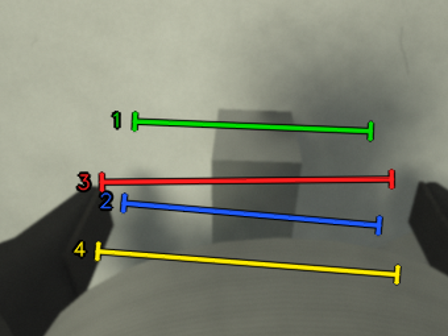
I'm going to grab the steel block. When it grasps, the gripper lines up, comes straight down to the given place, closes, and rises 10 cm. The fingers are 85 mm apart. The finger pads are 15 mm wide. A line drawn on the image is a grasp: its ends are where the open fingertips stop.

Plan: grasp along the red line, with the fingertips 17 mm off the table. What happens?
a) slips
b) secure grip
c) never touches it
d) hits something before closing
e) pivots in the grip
b
